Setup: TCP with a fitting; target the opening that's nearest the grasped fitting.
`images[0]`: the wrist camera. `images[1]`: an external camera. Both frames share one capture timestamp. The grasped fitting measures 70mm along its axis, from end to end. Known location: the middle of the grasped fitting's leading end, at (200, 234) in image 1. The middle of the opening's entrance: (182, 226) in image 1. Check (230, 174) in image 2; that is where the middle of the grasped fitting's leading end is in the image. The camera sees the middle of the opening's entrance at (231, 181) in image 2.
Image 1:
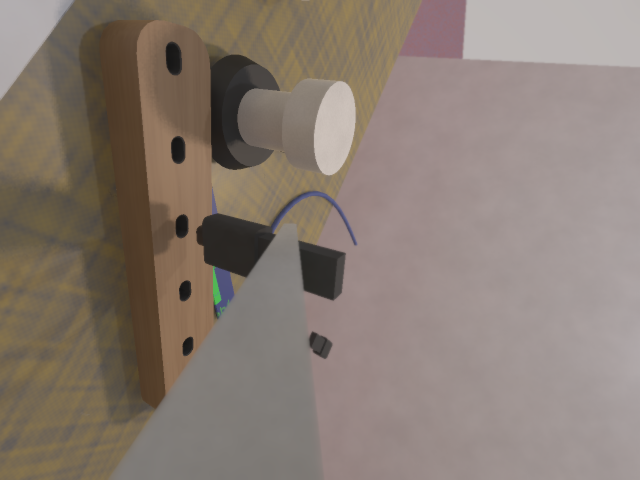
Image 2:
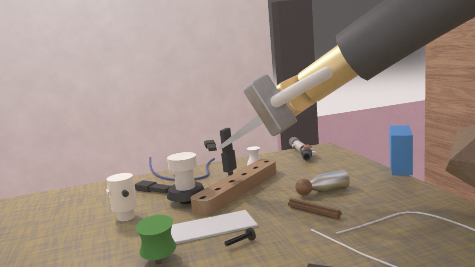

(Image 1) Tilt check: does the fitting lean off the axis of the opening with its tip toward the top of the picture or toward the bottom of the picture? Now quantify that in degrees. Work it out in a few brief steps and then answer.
Tip at (200, 234)
50 mm back along its center line: (293, 262)
If it were straight, that would be at (292, 268)
The difference has a component of 5.3 px toward the top of the picture
At about 2.57 px/mm, that's 5.3 / 2.57 = 2.1 mm
Its back end leans asin(2.1 / 50) = 2° that way, so its tip points toward the bottom of the picture
Answer: 2° down
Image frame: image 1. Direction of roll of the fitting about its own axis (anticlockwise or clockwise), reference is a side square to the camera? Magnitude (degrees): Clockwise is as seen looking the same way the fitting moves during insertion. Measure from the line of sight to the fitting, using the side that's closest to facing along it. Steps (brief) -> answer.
Across its tip, its midline runs from (200, 225) to (201, 244)
Square to the camera, that would run from (203, 225) to (197, 244)
So it's rolled about 28° anticlockwise
Answer: 28° anticlockwise
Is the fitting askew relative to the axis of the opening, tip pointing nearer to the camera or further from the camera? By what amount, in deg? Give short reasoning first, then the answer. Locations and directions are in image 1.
If it were straight, the fitting would be seen about 47° from end-on
It's seen about 46° from end-on
Its back end leans 47 - 46 = 1° nearer to the camera, so its tip points further from the camera
Answer: 1° further
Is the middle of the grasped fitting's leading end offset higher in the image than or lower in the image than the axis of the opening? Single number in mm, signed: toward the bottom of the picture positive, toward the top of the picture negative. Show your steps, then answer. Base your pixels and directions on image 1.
Tip at (200, 234), opening at (182, 226)
Gap along the axis ≈ 9.7 mm
Pushed straight in, it lands at (185, 229)
Its miss has a component of 1.7 px toward the bottom of the picture
Scale that way ≈ 2.18 px/mm
Offset = 1.7 / 2.18 = 0.8 mm
Answer: +0.8
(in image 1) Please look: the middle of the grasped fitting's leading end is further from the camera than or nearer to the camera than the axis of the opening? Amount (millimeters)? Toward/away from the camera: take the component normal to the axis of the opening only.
2.6 mm further
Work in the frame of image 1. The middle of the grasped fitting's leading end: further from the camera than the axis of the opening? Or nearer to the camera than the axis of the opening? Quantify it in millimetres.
2.6 mm further
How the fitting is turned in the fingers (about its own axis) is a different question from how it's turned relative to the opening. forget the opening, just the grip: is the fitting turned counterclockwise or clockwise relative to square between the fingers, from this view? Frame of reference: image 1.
clockwise
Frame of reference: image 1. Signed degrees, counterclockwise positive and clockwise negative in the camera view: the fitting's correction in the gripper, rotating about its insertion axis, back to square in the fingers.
6°
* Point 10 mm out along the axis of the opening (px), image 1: (197, 232)
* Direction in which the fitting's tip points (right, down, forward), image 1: [-0.87, -0.23, 0.44]
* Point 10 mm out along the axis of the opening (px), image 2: (230, 174)
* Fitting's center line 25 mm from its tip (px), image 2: (228, 158)
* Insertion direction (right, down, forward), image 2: [0.09, 0.97, 0.22]
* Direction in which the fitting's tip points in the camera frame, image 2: [0.12, 0.96, 0.26]
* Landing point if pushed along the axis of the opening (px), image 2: (231, 180)
